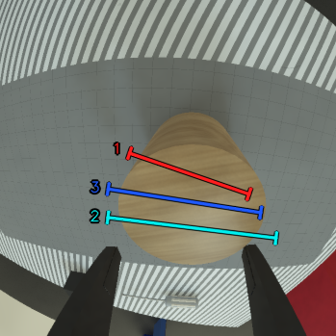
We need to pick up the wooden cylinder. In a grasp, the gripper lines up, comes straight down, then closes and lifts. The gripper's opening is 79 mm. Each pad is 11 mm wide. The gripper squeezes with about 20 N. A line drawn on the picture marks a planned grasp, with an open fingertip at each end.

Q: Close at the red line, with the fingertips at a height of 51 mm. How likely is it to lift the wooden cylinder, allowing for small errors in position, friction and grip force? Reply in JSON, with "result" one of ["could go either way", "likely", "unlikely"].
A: {"result": "likely"}
